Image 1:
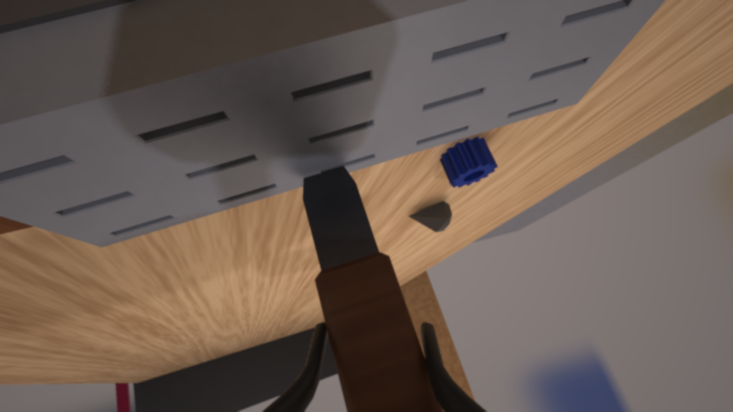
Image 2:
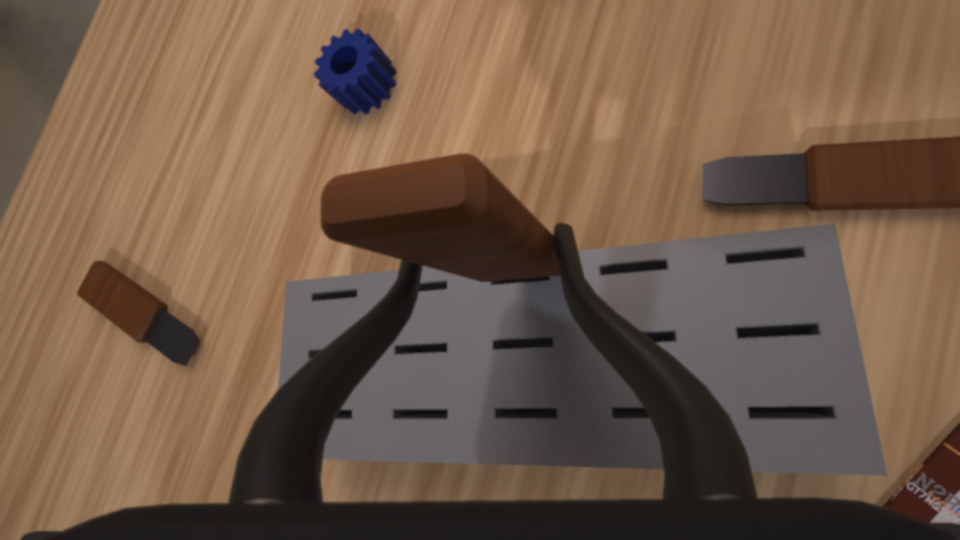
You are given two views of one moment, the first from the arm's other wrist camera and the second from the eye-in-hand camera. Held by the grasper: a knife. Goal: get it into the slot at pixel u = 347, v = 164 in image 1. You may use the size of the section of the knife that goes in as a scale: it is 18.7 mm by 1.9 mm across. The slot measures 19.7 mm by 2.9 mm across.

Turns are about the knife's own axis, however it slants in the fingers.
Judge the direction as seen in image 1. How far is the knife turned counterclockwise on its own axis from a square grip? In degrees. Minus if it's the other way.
3
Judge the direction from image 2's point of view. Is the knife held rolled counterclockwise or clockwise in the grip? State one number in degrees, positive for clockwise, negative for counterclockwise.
-3
